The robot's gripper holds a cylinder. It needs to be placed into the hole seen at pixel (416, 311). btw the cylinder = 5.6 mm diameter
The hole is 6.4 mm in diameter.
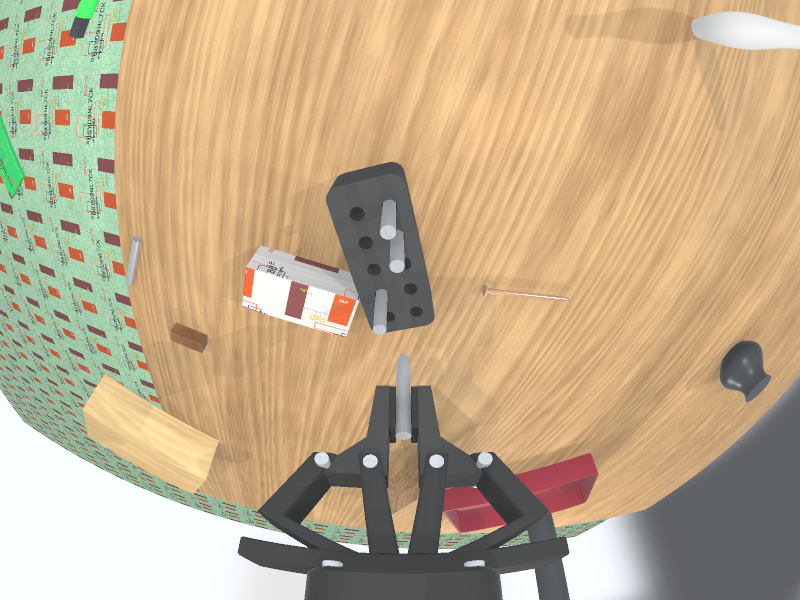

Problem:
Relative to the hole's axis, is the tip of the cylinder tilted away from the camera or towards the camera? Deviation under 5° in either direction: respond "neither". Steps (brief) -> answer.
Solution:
Tip at [403, 356]
30 mm back along its center line: [403, 414]
If it were straight, that would be at [404, 414]
The difference has a component of 0.3 px away from the camera
At about 1.54 px/mm, that's 0.3 / 1.54 = 0.2 mm
Its tail end leans asin(0.2 / 30) = 0° that way
So: neither
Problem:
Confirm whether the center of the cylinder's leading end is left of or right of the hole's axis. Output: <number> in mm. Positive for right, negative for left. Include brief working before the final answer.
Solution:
Tip at [403, 356], hole at [416, 311]
Gap along the axis ≈ 30.9 mm
Pushed straight in, it lands at [402, 312]
Its miss has a component of 13.8 px left
Scale that way ≈ 2.02 px/mm
Offset = 13.8 / 2.02 = 6.8 mm
So: -6.8
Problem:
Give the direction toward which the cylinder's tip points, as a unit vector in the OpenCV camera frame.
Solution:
[0.00, -0.58, 0.82]
